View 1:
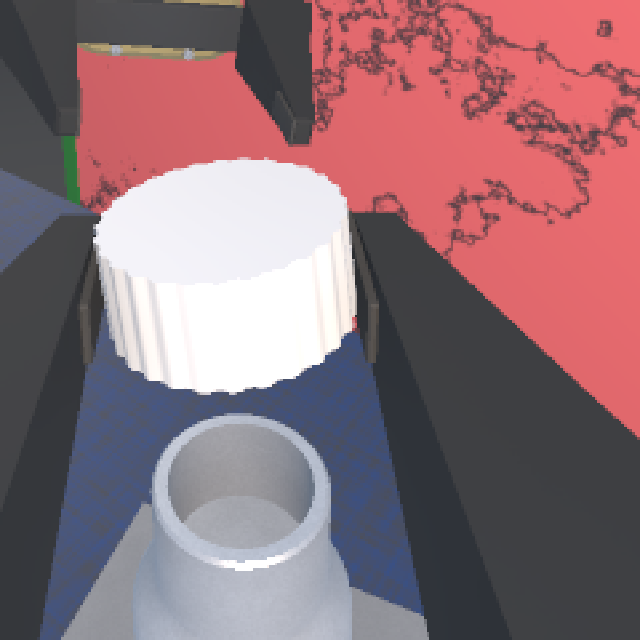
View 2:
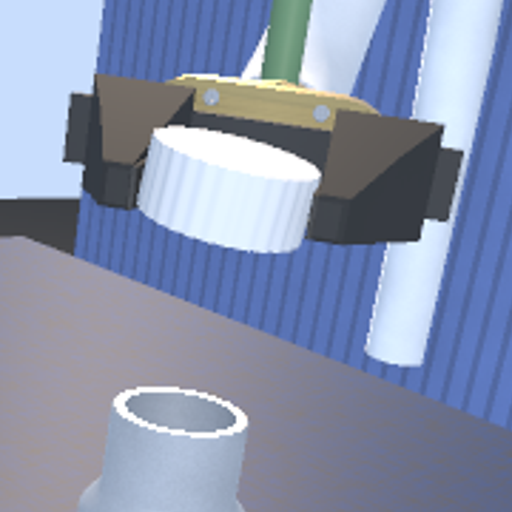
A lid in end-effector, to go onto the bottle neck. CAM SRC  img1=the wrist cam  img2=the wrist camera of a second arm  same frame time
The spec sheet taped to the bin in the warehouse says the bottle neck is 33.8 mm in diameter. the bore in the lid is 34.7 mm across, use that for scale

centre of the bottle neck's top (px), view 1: (240, 480)
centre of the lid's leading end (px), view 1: (232, 307)
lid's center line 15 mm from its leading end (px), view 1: (221, 223)
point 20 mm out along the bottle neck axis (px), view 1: (239, 394)
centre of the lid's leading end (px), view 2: (218, 221)
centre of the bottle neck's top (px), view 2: (180, 410)
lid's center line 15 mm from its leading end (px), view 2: (235, 160)
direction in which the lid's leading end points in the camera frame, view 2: [-0.22, 0.88, 0.41]
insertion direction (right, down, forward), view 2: [-0.13, 0.93, 0.33]
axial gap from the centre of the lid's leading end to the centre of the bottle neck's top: 45.4 mm
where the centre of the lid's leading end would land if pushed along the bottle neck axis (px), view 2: (189, 400)
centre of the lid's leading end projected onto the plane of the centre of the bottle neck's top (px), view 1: (235, 523)
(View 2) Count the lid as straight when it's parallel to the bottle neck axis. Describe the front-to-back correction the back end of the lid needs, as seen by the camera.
Leaning away from the camera
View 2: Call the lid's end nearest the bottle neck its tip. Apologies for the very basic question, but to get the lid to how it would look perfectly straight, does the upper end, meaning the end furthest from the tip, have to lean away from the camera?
Yes
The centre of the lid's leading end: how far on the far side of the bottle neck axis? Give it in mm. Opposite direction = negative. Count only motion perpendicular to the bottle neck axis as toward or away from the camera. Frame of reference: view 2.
8.7
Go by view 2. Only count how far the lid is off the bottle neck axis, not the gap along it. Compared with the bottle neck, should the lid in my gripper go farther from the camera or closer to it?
It should go closer to the camera.
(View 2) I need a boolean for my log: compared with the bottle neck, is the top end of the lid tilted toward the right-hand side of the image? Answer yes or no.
yes
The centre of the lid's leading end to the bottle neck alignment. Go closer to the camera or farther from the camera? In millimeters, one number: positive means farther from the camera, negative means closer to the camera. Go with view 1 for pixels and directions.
8.8
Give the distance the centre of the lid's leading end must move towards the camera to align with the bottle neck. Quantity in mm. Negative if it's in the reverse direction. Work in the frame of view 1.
-8.8
